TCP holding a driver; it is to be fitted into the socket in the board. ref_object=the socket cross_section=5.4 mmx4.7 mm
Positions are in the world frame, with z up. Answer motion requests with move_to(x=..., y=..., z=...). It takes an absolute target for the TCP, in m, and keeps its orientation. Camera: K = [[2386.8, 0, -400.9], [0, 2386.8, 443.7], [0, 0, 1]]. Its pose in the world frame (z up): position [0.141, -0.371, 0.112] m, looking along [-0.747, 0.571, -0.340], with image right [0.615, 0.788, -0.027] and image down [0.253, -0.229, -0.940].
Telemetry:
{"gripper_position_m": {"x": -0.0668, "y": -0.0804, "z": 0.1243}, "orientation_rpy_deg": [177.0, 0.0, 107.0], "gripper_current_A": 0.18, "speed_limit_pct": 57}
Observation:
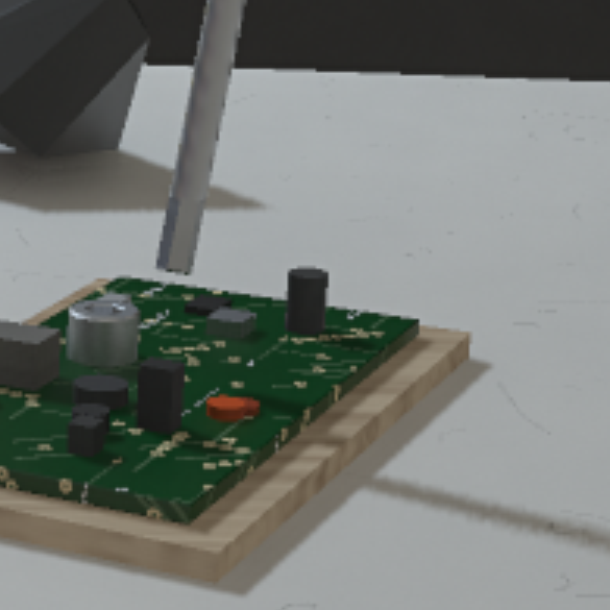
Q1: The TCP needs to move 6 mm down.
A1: move_to(x=-0.0668, y=-0.0804, z=0.1183)
